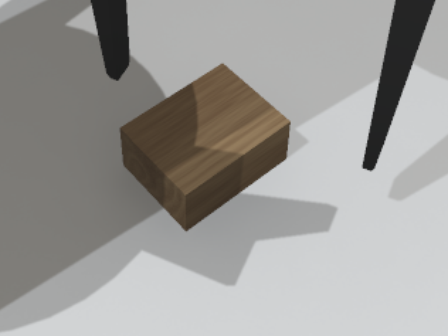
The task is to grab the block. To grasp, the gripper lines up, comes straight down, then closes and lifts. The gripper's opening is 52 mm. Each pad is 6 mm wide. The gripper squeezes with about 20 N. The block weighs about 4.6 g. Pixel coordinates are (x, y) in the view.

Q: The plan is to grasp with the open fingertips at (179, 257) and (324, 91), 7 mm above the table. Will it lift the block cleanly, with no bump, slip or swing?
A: No.
